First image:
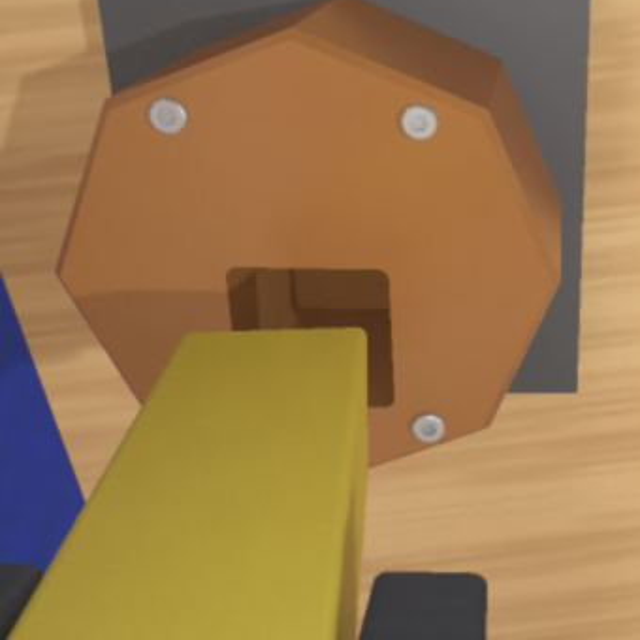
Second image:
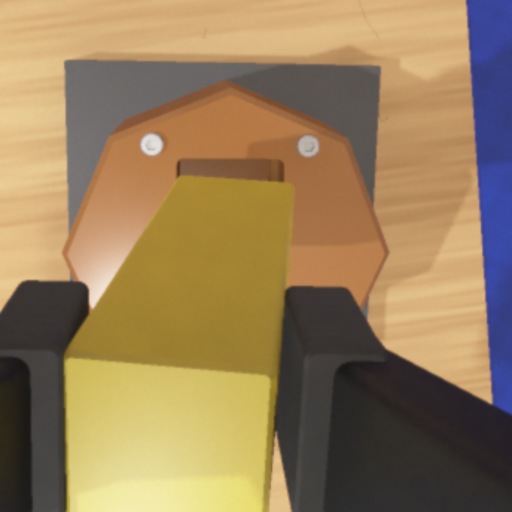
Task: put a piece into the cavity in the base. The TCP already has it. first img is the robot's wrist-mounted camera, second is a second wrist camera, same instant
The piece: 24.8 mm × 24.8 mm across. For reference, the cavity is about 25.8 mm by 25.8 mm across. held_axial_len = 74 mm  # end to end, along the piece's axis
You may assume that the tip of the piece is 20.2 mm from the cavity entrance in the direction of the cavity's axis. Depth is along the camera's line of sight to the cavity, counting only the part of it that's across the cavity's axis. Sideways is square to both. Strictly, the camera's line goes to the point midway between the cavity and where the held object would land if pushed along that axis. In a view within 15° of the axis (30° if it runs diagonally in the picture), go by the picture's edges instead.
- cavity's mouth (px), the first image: (312, 339)
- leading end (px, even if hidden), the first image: (278, 408)
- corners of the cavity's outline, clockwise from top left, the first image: (224, 267), (388, 269), (395, 407), (240, 406)
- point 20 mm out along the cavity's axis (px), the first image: (277, 408)
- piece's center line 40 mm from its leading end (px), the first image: (227, 592)
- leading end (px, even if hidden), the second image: (233, 233)
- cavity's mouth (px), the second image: (230, 211)
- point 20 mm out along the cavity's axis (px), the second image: (234, 232)
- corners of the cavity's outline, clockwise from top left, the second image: (176, 158), (284, 159), (281, 262), (176, 262)
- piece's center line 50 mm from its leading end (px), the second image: (197, 352)
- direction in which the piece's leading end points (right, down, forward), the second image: [0.09, -0.28, 0.96]
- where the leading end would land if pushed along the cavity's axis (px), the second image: (229, 211)
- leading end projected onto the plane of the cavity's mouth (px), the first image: (313, 339)

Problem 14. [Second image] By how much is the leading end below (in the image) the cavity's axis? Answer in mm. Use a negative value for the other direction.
0.1

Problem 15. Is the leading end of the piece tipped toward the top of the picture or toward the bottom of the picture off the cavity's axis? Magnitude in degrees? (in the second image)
up, 5.6 degrees

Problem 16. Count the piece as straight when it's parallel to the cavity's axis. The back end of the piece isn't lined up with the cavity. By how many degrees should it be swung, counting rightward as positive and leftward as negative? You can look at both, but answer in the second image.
+9.1°

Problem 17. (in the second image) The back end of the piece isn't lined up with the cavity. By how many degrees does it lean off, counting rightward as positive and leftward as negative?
-9.1°

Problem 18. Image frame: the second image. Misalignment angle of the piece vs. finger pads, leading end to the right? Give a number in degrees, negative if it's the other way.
8.9

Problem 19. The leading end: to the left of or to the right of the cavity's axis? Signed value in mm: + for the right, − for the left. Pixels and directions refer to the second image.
-0.2

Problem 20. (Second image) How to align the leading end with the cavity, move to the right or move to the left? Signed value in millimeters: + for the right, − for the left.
0.2

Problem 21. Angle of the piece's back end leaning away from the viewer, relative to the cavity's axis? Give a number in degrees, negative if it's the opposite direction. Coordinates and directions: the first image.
-9.3

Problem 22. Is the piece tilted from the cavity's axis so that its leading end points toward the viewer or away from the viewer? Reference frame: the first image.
away
